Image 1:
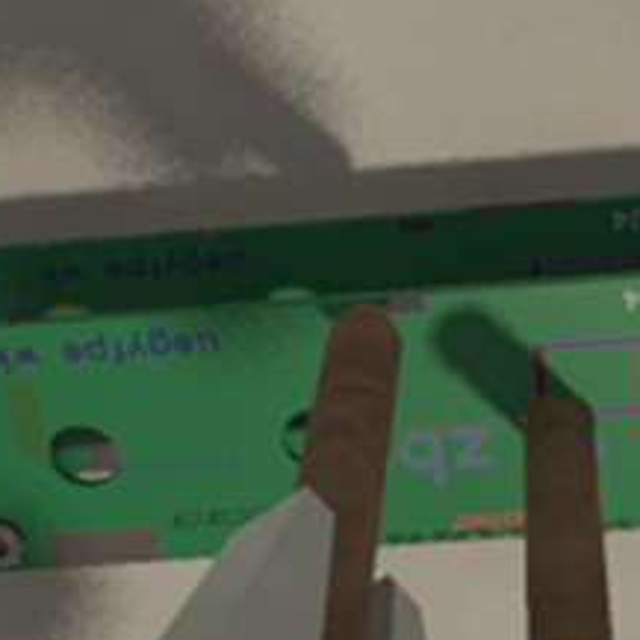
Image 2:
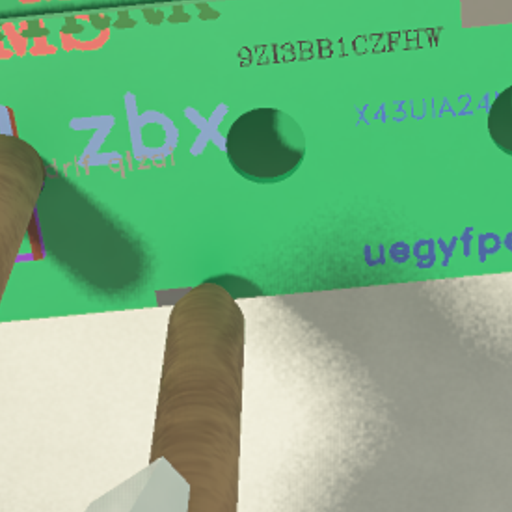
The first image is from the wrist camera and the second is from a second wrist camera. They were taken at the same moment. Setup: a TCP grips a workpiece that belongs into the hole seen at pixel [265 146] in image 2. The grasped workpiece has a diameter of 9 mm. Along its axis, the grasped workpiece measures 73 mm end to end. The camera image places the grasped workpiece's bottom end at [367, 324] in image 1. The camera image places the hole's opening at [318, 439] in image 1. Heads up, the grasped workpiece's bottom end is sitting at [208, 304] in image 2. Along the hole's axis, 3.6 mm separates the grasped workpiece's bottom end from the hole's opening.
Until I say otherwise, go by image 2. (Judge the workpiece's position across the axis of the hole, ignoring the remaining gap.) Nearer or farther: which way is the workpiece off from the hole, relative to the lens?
Farther

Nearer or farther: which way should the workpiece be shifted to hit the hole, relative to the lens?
Nearer

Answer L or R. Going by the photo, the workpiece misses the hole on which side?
L

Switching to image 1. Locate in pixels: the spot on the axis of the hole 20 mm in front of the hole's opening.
[300, 530]

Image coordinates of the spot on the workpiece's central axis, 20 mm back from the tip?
[353, 410]

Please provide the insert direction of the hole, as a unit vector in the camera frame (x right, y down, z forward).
[0.02, -0.52, 0.85]

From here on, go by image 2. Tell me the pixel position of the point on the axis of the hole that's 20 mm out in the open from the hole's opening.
[264, 212]

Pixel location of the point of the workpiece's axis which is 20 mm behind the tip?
[201, 385]

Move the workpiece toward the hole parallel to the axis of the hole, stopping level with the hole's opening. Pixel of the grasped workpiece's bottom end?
[209, 291]

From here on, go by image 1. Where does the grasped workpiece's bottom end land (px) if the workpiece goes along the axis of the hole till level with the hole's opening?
[370, 310]

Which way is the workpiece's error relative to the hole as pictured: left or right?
Right

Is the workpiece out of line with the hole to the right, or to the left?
right
